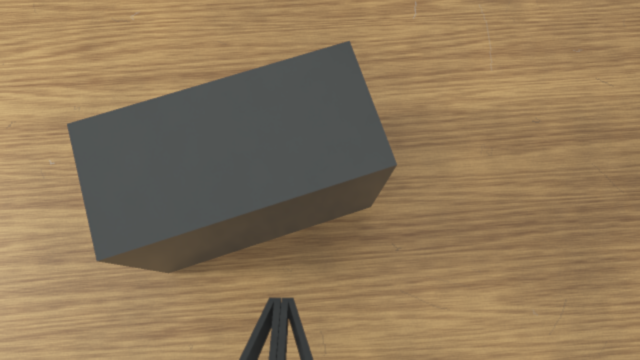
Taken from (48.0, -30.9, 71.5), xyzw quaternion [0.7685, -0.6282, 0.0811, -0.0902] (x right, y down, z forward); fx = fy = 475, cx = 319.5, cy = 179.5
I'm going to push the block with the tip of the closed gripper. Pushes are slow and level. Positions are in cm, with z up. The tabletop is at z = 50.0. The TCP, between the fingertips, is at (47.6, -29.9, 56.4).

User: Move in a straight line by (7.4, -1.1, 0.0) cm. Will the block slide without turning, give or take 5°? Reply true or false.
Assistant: false

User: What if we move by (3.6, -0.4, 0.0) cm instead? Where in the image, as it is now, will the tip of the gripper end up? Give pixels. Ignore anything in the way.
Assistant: (318, 198)

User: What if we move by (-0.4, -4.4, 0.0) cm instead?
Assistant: (420, 351)

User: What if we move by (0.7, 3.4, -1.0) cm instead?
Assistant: (189, 264)

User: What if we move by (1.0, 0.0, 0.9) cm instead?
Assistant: (286, 274)
